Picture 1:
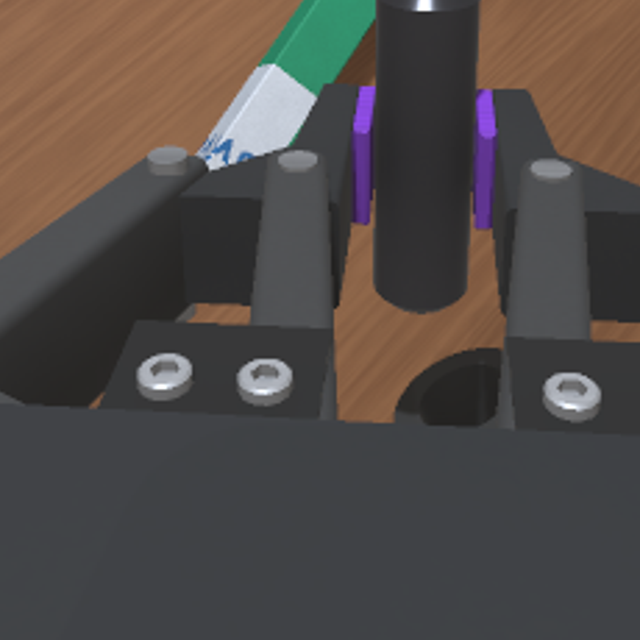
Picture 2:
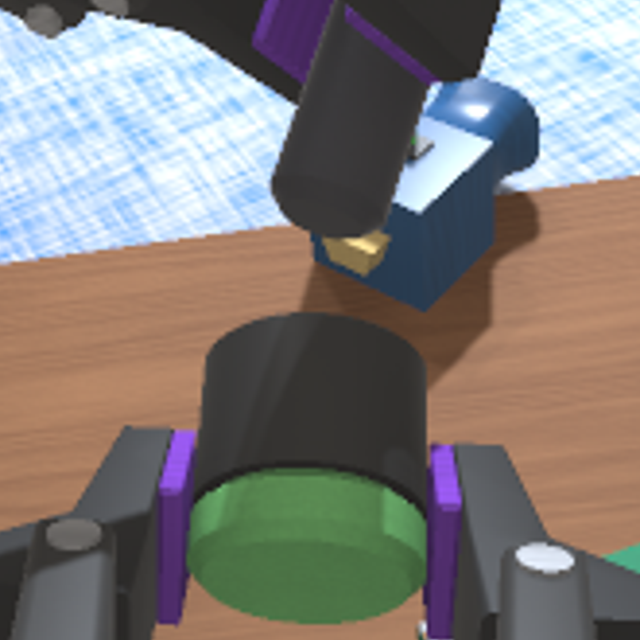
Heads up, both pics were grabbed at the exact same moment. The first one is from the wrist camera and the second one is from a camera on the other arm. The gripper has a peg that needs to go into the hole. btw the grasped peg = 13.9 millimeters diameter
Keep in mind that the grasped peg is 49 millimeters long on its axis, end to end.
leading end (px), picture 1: (419, 294)
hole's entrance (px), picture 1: (464, 397)
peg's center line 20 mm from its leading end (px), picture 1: (423, 173)
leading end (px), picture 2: (321, 220)
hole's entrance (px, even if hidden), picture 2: (315, 371)
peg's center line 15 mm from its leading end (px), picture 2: (361, 104)
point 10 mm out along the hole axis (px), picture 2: (319, 292)
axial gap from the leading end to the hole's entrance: 20 mm
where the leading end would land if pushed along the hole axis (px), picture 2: (314, 371)
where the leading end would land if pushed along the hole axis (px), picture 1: (463, 398)
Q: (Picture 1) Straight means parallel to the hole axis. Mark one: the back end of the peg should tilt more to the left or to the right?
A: left
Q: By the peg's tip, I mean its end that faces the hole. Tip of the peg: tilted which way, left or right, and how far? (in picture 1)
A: 21° to the left
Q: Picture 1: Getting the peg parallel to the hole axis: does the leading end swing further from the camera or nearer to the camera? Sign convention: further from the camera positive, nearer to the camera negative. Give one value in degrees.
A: -5
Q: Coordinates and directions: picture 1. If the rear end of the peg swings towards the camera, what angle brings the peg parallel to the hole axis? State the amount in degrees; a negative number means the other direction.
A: -5
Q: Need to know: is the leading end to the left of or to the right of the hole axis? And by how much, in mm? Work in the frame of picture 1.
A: 0 mm
